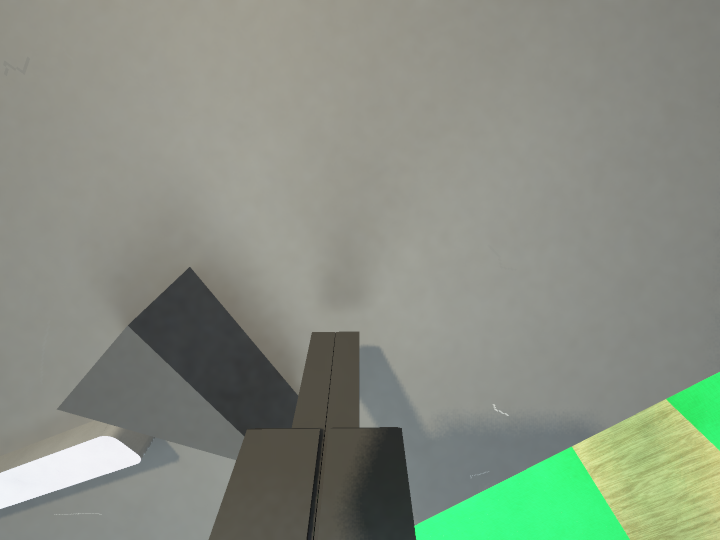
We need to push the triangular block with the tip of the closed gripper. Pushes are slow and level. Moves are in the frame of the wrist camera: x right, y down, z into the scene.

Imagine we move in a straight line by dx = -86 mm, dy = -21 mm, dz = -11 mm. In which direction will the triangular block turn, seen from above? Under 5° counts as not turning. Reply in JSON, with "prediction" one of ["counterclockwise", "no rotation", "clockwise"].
{"prediction": "counterclockwise"}

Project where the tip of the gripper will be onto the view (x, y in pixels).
(91, 289)

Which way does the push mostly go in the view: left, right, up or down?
left

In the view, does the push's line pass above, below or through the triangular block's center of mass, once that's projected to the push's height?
Above it
